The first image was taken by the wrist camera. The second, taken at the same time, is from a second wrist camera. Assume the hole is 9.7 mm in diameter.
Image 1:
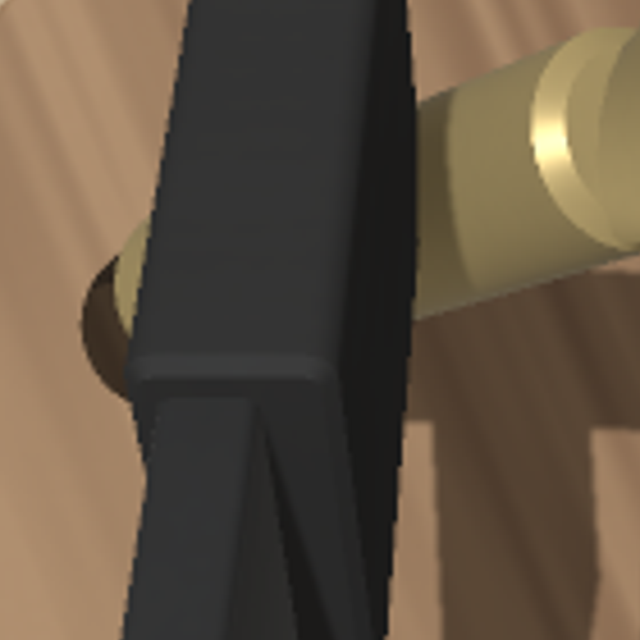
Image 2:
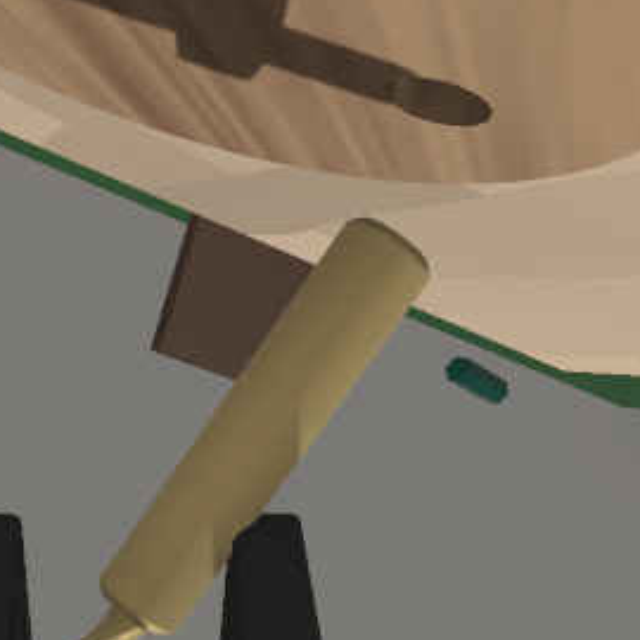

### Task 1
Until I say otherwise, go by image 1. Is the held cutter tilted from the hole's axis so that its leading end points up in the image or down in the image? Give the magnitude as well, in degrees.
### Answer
Down, 3.7°
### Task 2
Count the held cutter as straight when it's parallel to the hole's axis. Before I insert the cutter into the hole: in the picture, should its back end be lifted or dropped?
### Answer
Dropped
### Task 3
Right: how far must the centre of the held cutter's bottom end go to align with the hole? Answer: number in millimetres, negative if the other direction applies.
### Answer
0
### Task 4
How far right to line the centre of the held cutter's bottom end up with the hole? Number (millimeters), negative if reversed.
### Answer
0
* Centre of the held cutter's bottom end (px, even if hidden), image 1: [190, 293]
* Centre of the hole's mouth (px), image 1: [169, 324]
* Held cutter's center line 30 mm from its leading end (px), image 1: [494, 186]
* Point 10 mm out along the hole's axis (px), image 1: [192, 307]
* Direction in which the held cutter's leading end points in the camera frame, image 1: [-0.57, 0.18, 0.80]
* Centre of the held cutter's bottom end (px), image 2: [394, 242]
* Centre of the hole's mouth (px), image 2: [437, 102]
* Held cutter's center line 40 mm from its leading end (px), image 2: [139, 602]
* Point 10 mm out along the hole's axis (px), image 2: [398, 218]
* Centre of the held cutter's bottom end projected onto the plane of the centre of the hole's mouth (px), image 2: [439, 105]
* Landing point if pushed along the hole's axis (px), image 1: [162, 314]
